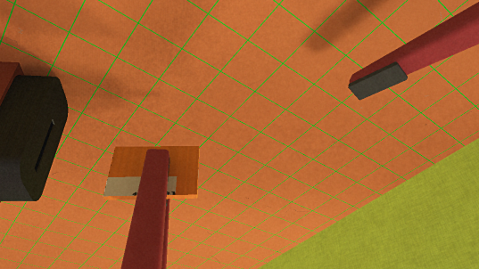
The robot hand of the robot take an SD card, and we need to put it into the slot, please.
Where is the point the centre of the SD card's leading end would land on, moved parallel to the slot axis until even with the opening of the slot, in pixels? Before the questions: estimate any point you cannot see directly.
[36, 170]

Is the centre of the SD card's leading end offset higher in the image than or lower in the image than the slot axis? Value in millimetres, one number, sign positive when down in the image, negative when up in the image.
9.5

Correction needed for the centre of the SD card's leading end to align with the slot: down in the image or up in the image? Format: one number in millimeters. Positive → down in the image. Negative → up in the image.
-9.5

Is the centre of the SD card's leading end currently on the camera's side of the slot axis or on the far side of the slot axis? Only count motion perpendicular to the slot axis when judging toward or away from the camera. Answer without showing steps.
Camera's side

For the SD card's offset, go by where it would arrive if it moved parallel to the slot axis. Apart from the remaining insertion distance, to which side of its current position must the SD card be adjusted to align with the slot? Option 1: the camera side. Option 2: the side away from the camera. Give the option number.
2

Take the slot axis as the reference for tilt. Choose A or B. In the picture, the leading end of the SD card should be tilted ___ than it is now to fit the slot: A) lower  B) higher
B

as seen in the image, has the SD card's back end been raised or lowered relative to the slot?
it's been raised.

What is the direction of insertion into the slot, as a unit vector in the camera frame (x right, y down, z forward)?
[-0.99, -0.02, -0.13]

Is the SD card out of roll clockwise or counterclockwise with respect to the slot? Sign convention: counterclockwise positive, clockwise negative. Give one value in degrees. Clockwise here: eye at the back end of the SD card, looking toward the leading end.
-3

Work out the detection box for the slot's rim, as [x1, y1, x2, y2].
[34, 119, 54, 172]

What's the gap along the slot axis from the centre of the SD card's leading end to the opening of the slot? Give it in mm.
25.2 mm

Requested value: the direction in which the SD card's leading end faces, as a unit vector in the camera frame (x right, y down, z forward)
[-1.00, 0.01, -0.09]

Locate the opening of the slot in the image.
[45, 144]

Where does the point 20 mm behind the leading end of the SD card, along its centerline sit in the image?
[165, 171]

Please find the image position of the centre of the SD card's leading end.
[109, 171]

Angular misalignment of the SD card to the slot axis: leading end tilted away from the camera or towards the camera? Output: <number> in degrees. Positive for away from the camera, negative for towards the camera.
2

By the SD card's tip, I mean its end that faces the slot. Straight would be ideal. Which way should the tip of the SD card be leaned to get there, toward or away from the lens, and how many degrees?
Toward the lens, 2°
